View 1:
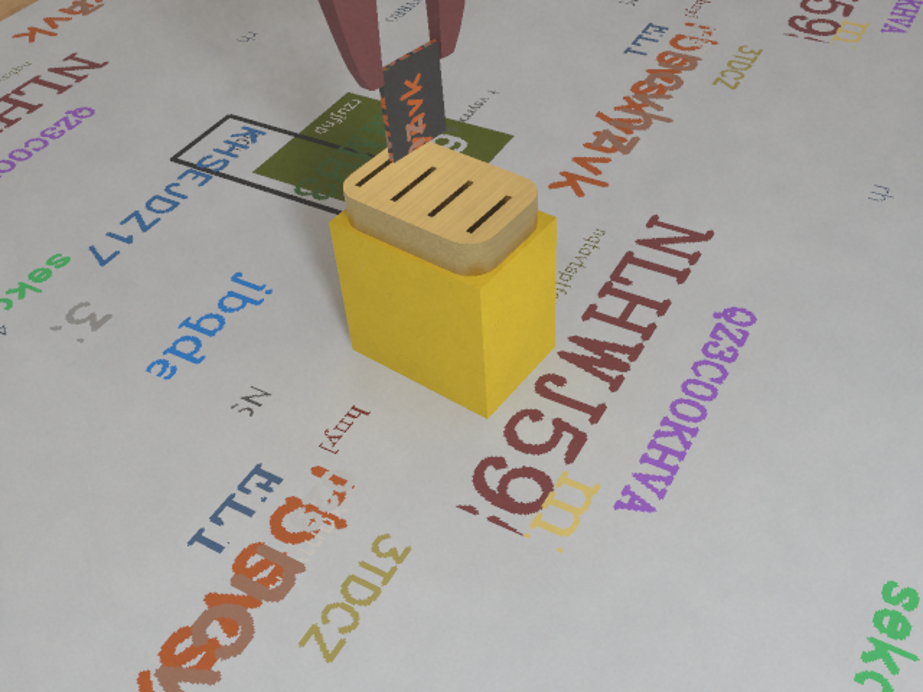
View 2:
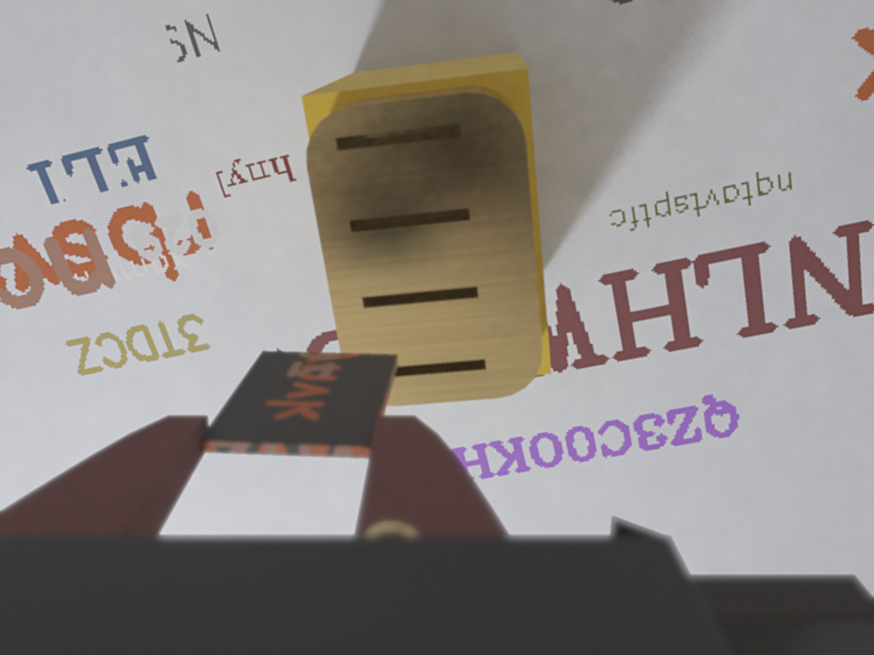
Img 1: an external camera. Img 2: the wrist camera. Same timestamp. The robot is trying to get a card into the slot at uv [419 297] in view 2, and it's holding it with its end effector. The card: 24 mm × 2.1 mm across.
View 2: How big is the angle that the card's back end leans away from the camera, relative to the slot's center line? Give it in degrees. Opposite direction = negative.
-1
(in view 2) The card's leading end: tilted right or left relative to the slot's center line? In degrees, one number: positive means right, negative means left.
1
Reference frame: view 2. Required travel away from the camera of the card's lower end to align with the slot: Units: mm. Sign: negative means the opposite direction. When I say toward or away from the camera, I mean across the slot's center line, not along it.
-5.5
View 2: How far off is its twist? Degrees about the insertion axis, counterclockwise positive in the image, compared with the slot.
-7
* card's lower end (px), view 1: (418, 145)
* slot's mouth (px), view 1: (450, 198)
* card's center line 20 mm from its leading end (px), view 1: (412, 90)
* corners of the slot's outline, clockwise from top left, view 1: (426, 215), (468, 180), (474, 182), (432, 217)
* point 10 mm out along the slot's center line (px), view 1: (449, 174)
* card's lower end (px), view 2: (330, 357)
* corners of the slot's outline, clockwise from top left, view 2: (361, 297), (477, 286), (478, 297), (363, 308)
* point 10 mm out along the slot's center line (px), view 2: (415, 314)
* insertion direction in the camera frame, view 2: [0.07, -0.37, 0.93]
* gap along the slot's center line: 29.0 mm
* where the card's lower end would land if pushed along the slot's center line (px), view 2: (356, 300)
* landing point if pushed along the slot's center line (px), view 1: (425, 217)
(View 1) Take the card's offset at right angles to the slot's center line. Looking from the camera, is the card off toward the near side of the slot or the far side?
Near side
